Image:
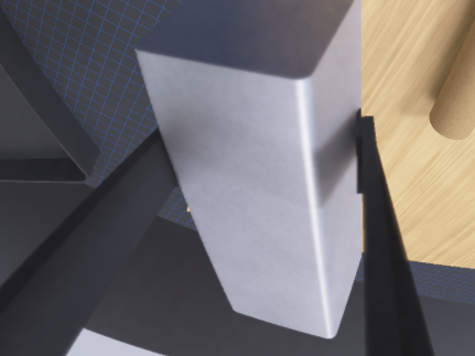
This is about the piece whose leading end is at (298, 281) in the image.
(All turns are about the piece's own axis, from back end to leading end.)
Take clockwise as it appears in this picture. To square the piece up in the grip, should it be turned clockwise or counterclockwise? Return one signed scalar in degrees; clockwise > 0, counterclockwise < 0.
-14.9
